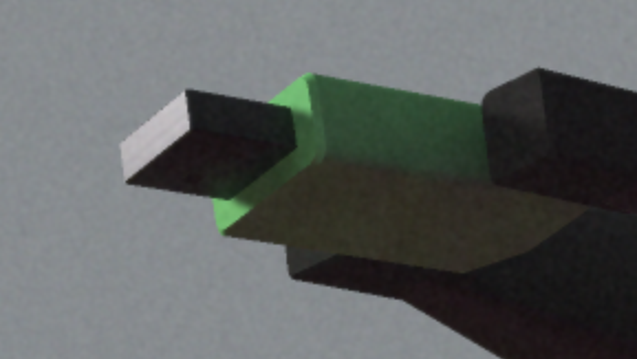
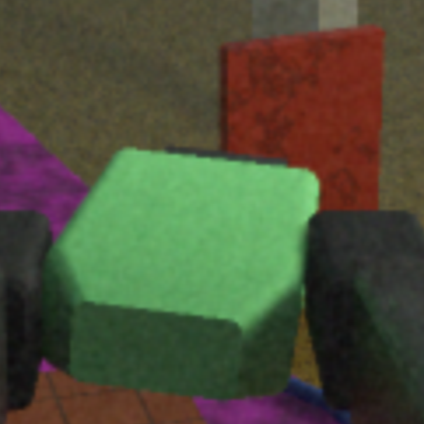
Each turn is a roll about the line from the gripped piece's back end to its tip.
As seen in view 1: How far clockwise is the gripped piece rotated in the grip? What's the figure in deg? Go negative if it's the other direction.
-5
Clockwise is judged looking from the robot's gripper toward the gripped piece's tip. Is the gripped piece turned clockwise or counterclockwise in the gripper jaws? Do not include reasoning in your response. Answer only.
clockwise
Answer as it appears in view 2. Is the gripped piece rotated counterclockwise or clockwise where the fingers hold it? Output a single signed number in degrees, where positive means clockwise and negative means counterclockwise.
5
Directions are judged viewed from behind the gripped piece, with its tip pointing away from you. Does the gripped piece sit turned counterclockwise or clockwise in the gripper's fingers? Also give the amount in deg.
clockwise, 5°
